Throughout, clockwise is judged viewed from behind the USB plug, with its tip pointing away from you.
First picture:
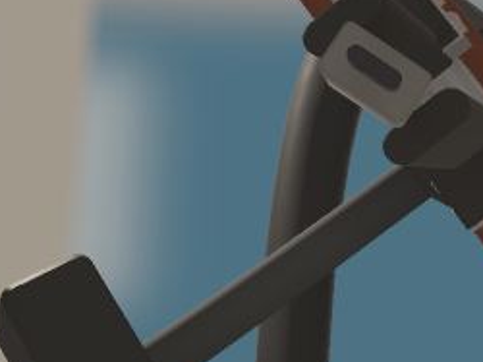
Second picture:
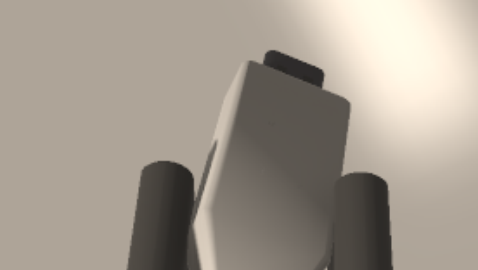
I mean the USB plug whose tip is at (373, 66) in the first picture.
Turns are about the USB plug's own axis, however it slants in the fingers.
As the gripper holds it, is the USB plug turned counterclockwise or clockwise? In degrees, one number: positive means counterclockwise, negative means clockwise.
-19.2
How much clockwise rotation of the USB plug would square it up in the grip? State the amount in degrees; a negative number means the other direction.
-19.2
